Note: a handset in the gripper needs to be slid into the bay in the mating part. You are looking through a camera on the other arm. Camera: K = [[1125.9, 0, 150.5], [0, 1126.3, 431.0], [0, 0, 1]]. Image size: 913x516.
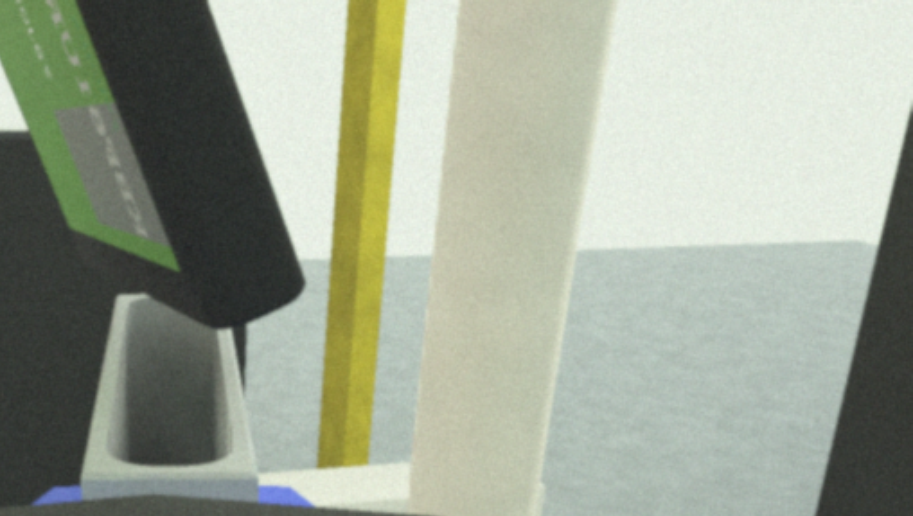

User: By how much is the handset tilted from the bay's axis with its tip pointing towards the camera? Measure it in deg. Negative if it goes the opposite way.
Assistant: -1
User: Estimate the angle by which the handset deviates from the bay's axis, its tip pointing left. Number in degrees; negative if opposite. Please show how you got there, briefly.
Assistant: Tip at (173, 274)
20 mm back along its center line: (96, 76)
If it were straight, that would be at (172, 60)
The difference has a component of 76.0 px left
At about 10.82 px/mm, that's 76.0 / 10.82 = 7.0 mm
Its rear end leans asin(7.0 / 20) = 20° that way, so its tip points right
Answer: -20
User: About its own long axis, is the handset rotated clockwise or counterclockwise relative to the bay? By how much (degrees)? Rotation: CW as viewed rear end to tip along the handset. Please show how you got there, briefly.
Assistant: Across its tip, its midline runs from (138, 290) to (208, 258)
Matched to the bay, that would run from (137, 288) to (210, 260)
So it's rolled about 17° counterclockwise
Answer: counterclockwise, 17 degrees
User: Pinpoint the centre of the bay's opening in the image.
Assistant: (170, 361)
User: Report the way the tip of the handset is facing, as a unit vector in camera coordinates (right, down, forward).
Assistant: [0.36, 0.87, 0.33]
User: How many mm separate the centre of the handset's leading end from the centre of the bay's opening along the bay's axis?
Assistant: 8.9 mm
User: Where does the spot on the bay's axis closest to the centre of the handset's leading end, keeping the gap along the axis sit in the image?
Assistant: (169, 275)
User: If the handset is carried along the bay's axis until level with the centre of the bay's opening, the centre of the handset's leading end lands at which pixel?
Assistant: (174, 361)
